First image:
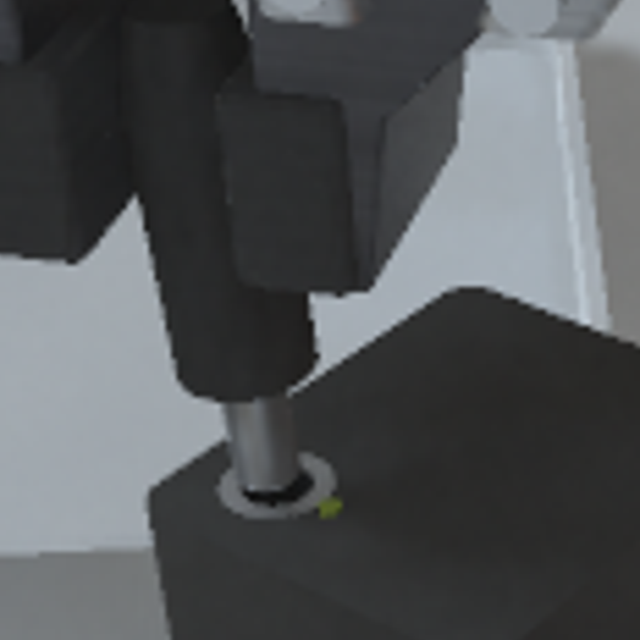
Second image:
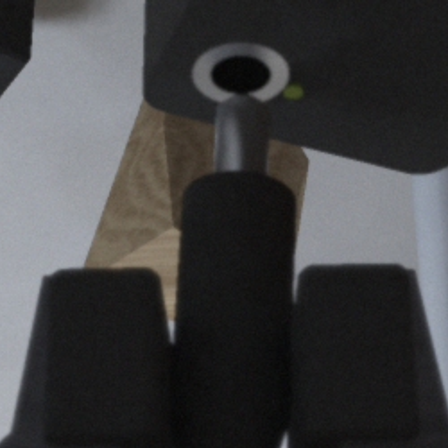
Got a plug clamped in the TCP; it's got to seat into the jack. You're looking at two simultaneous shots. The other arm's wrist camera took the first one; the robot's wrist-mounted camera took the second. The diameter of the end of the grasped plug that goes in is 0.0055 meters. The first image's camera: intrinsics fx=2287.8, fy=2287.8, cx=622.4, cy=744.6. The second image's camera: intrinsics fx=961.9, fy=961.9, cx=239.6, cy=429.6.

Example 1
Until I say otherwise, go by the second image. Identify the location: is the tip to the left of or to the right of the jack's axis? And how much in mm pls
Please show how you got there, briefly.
Tip at (244, 105), jack at (240, 74)
Gap along the axis ≈ 2.1 mm
Pushed straight in, it lands at (243, 88)
Its miss has a component of 3.1 px to the right
Scale that way ≈ 9.83 px/mm
Offset = 3.1 / 9.83 = 0.3 mm
Final answer: right, 0.3 mm
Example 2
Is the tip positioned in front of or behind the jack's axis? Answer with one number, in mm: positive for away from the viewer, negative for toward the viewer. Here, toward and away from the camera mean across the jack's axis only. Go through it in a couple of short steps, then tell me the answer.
The second image: tip at (244, 105), jack at (240, 74)
The first image: tip at (269, 479), jack at (277, 485)
Let g be the gap along the axis, d the offset away from the second image's camera, and s the offset to the right in the second image
s ≈ 0.3 mm
In the second image it looks 2.9 mm out along the axis: 0.8 g + 0.6 d = 2.9
In the first image it looks 0.5 mm out along the axis: 0.82 g - 0.52 d - 0.22 s = 0.5
Solving: g = 2.0 mm, d = 2.1 mm
Final answer: 2.1
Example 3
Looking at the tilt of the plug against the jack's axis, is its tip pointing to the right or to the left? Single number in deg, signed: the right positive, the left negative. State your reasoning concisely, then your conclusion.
Tip at (244, 105)
30 mm back along its center line: (230, 382)
If it were straight, that would be at (245, 382)
The difference has a component of 15.2 px to the left
At about 10.73 px/mm, that's 15.2 / 10.73 = 1.4 mm
Its back end leans asin(1.4 / 30) = 3° that way, so its tip points to the right
Final answer: 3
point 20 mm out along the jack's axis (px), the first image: (248, 272)
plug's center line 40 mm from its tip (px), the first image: (179, 10)
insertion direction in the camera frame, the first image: [0.01, 0.75, 0.67]
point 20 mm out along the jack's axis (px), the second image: (241, 254)
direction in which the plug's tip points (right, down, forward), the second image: [0.04, -0.96, 0.28]
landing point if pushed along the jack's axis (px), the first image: (272, 500)
